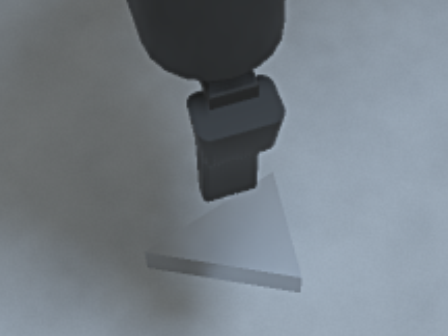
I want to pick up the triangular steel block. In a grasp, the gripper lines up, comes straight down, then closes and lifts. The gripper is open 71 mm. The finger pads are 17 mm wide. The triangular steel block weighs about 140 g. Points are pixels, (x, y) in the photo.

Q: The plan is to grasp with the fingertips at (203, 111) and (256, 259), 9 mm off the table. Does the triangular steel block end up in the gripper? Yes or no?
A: No
